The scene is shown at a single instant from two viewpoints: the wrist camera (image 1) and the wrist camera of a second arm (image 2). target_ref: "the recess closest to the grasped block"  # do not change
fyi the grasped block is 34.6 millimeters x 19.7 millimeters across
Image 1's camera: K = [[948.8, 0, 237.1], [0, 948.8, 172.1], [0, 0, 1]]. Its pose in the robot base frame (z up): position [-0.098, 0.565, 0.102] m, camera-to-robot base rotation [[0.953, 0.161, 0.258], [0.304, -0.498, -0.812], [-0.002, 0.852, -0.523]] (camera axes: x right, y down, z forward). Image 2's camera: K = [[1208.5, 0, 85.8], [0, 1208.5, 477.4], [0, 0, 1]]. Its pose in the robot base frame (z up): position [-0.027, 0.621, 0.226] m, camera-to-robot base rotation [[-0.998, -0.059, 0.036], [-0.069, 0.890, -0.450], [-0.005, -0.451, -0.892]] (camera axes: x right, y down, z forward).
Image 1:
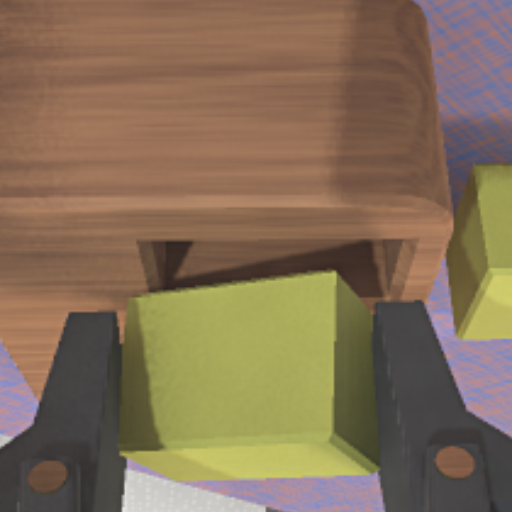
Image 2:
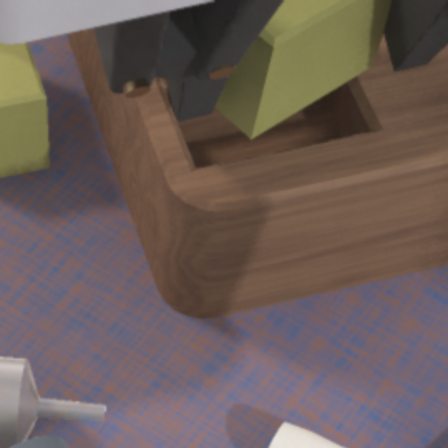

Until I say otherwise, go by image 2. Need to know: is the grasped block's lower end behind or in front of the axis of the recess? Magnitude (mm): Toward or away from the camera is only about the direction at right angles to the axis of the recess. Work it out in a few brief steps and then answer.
Image 2: leading end at [278, 77], recess at [267, 103]
Image 1: leading end at [255, 304], recess at [276, 277]
Let g be the gap along the axis, d the offset away from image 2's camera, and s the offset to the right in image 2
s ≈ 1.3 mm
In image 2 it looks 5.4 mm out along the axis: 0.7 g + 0.71 d = 5.4
In image 1 it looks 4.1 mm out along the axis: 0.91 g + 0.38 d - 0.2 s = 4.1
Solving: g = 2.7 mm, d = 4.9 mm
Final answer: 4.9 mm behind
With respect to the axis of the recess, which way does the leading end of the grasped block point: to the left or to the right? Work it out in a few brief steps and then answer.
Leading end at [278, 77]
10 mm back along its center line: [288, 38]
If it were straight, that would be at [285, 39]
The difference has a component of 2.8 px to the right
At about 5.08 px/mm, that's 2.8 / 5.08 = 0.6 mm
Its tail end leans asin(0.6 / 10) = 3° that way, so its leading end points to the left
Final answer: left
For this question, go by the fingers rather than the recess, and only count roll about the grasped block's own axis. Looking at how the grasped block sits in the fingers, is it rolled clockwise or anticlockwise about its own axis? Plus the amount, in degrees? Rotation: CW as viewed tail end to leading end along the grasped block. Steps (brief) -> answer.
Across its leading end, its midline runs from [249, 52] to [308, 102]
Square in the fingers, that would run from [264, 47] to [293, 108]
So it's rolled about 24° anticlockwise
Final answer: 24° anticlockwise
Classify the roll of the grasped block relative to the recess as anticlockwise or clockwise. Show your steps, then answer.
Across its leading end, its midline runs from [249, 52] to [308, 102]
Matched to the recess, that would run from [264, 47] to [293, 108]
So it's rolled about 24° anticlockwise
Final answer: anticlockwise
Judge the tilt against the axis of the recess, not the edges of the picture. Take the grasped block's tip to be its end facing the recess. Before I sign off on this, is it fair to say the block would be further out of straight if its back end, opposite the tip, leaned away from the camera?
Yes
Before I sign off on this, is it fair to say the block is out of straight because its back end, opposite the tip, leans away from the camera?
Yes
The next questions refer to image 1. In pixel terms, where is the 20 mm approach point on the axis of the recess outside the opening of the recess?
[279, 403]
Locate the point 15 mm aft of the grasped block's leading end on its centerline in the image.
[248, 397]
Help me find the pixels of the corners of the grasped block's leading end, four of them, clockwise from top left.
[138, 294], [332, 269], [372, 314], [190, 334]
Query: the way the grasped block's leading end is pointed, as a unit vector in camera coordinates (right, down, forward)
[0.07, -0.86, 0.51]
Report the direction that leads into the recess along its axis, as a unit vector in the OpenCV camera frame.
[0.00, -0.85, 0.52]
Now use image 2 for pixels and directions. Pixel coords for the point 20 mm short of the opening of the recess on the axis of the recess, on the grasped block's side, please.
[280, 27]
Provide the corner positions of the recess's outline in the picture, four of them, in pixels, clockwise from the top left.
[164, 81], [334, 47], [372, 125], [196, 163]
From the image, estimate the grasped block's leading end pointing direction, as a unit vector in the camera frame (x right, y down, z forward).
[-0.06, 0.48, 0.87]
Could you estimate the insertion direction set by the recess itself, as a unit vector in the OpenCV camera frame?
[0.01, 0.45, 0.89]
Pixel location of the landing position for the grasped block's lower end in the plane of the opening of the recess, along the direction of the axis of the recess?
[276, 87]
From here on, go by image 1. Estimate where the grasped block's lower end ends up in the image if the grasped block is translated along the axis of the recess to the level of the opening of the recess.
[255, 288]
